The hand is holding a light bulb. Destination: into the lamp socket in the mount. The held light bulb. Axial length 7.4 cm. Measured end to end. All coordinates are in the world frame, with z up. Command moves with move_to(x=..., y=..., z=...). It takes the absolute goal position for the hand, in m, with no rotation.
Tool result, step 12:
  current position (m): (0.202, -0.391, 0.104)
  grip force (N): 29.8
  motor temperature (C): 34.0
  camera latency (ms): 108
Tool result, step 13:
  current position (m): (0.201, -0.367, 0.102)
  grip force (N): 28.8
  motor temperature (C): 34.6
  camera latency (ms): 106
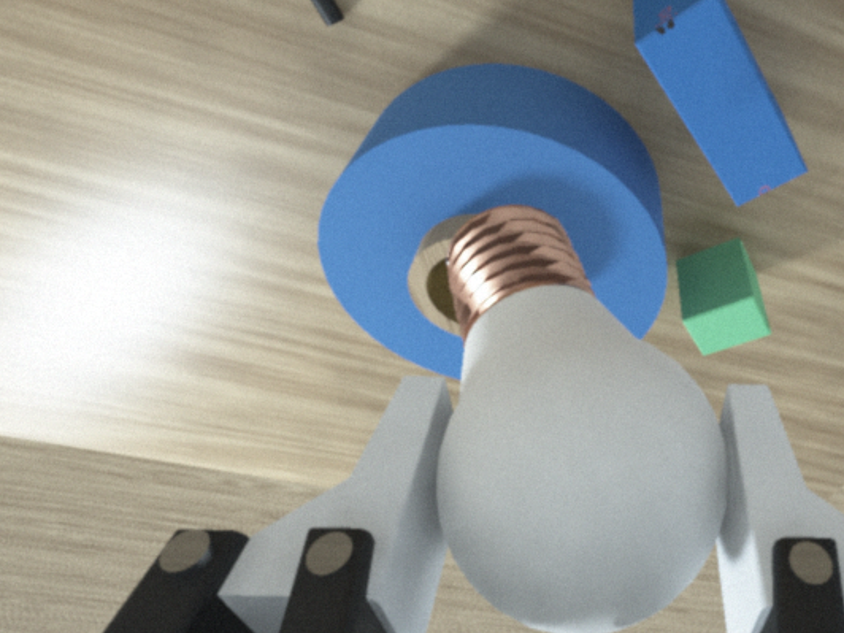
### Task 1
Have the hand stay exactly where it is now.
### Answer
move_to(x=0.201, y=-0.367, z=0.102)
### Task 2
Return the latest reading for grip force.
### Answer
28.8 N
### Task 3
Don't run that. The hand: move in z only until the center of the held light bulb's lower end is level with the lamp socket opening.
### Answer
move_to(x=0.201, y=-0.367, z=0.087)
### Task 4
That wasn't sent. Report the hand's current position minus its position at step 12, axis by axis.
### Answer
(-0.001, 0.024, -0.002)
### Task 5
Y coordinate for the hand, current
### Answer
-0.367
